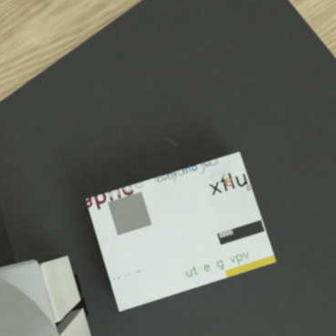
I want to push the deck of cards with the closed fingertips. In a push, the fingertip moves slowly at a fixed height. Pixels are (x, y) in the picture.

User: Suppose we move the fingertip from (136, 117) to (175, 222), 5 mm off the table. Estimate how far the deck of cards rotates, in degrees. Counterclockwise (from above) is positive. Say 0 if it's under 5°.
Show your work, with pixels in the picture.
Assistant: In the picture, it goes mostly down.
The center of mass is at (179, 230).
The push's line passes through the center of mass.
Pushing down, through the center of mass, slides it with almost no turn.
Answer: 0
